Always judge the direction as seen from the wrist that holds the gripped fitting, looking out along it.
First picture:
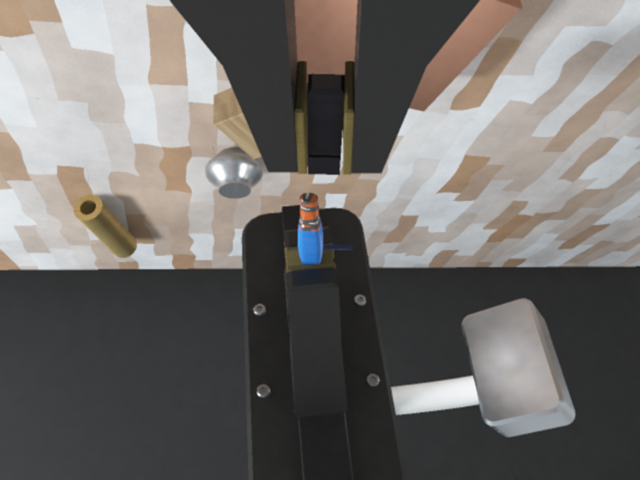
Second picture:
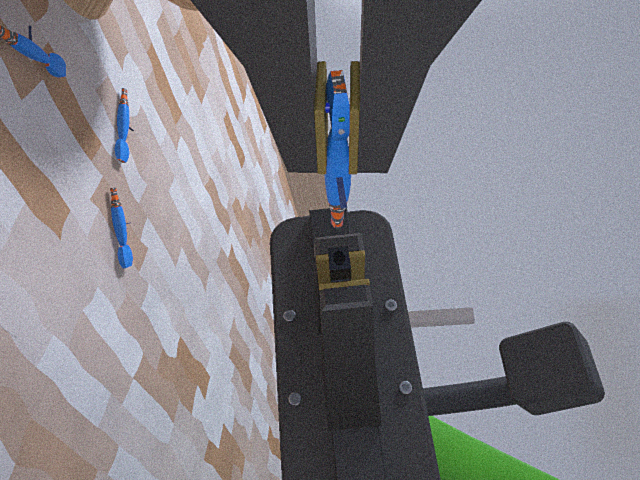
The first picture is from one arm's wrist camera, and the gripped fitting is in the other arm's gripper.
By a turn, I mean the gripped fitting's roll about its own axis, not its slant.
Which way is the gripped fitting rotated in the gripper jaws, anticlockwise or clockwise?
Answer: anticlockwise
